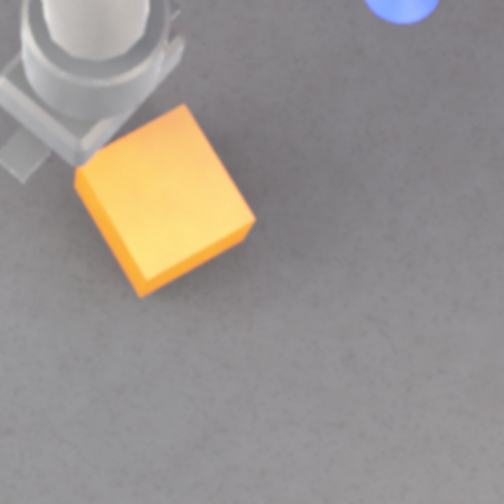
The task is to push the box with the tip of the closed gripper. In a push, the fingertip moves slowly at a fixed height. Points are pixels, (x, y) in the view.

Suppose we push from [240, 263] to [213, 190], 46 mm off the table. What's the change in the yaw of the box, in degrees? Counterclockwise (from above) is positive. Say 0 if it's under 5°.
27
